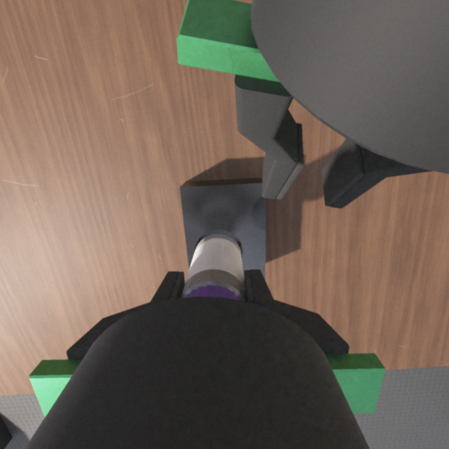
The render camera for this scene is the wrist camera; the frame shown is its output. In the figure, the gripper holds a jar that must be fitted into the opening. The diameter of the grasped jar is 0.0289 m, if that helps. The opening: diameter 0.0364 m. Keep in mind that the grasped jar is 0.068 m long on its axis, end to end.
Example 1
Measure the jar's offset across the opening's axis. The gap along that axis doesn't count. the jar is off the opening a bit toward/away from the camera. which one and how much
toward, 11.6 mm
